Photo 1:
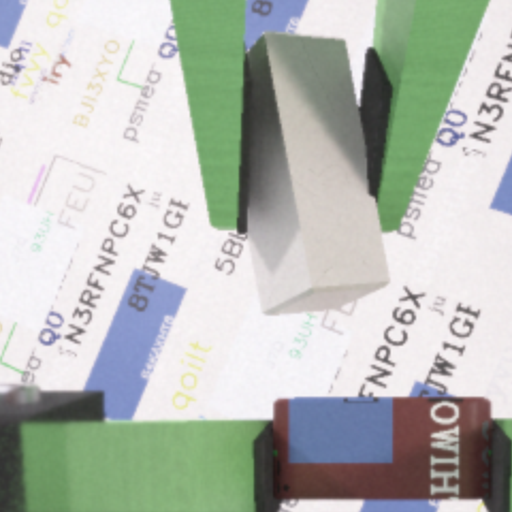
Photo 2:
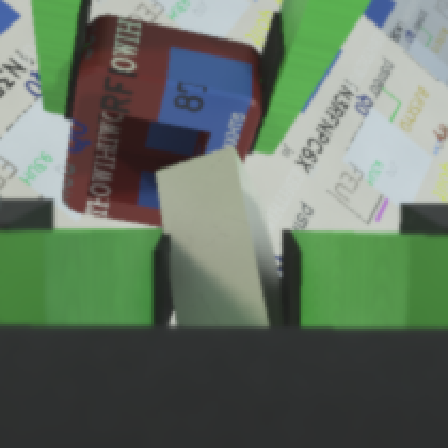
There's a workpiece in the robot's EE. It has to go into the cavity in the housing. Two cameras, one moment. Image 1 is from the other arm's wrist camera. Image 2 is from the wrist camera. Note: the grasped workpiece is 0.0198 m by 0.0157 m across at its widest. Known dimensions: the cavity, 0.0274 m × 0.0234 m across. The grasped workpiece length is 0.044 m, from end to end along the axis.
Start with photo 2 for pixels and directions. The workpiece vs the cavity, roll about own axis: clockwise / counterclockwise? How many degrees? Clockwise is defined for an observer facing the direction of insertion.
counterclockwise, 32.6°
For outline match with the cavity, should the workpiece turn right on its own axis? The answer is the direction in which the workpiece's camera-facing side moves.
yes
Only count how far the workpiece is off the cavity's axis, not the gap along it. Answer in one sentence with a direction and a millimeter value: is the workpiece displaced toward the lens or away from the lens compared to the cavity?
It is displaced 14.3 mm toward the lens.
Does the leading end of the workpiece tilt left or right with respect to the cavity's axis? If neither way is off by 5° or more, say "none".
left
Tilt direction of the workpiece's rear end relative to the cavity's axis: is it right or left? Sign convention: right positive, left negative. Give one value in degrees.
10.3
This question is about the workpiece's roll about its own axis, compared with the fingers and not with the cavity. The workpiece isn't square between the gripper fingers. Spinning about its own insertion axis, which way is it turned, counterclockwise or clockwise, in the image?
counterclockwise
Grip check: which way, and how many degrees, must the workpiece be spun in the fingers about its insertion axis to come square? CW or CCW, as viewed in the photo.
CW 19.5°
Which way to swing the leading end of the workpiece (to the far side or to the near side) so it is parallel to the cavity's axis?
far side
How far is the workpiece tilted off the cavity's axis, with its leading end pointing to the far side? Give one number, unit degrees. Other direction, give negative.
-2.5
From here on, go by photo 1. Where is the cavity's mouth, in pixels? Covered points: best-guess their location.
[390, 399]
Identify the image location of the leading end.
[325, 302]
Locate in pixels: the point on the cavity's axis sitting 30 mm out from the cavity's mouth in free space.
[390, 246]
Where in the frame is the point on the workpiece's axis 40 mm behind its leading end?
[283, 80]
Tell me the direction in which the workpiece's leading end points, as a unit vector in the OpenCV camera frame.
[0.18, 0.98, 0.01]
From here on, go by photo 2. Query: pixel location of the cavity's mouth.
[146, 165]
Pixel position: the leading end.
[211, 184]
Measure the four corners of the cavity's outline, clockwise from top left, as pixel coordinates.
[101, 110], [211, 132], [186, 213], [86, 196]
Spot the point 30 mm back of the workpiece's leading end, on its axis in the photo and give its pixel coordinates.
[233, 313]
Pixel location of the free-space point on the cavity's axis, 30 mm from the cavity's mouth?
[134, 274]
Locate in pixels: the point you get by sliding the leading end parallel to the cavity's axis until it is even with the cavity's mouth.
[214, 124]
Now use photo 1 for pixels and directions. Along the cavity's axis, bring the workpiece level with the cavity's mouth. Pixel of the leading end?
[325, 398]
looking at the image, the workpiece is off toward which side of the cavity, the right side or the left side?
the left side
